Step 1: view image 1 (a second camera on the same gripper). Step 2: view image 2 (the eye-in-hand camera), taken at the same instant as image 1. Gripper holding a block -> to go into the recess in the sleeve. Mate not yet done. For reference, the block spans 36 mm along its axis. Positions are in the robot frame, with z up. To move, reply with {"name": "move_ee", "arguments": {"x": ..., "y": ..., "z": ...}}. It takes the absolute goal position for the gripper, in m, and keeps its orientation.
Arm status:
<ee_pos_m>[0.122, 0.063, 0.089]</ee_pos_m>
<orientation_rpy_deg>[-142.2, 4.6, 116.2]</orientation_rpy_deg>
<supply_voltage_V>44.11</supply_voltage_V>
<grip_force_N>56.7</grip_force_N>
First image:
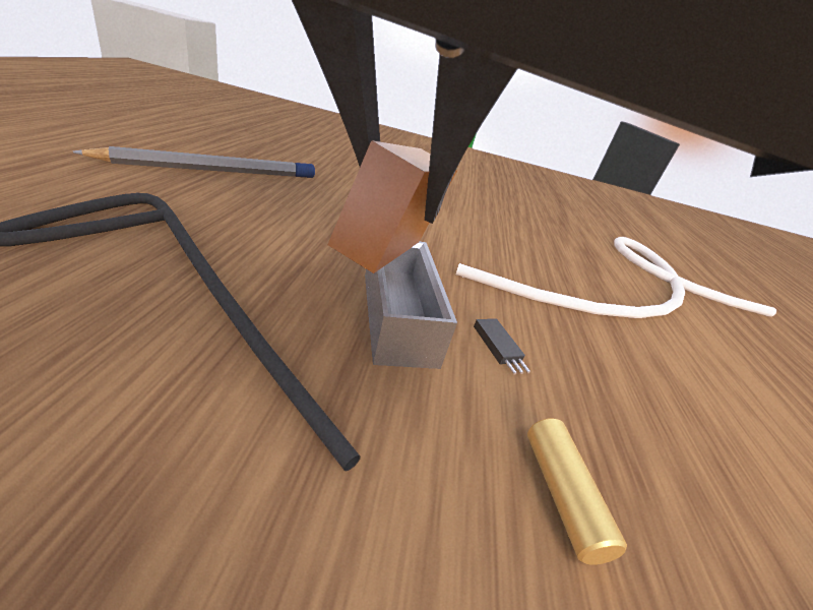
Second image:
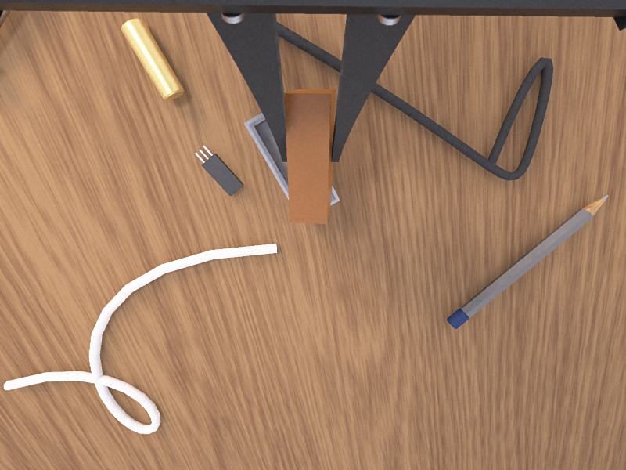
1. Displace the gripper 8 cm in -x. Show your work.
Now at [0.122, 0.063, 0.089]
Move by [-0.080, 0.000, 0.000]
x: 0.122 - 0.080 = 0.042
y: 0.063 + 0.000 = 0.063
z: 0.089 + 0.000 = 0.089
=> {"name": "move_ee", "arguments": {"x": 0.042, "y": 0.063, "z": 0.089}}
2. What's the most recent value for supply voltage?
44.11 V
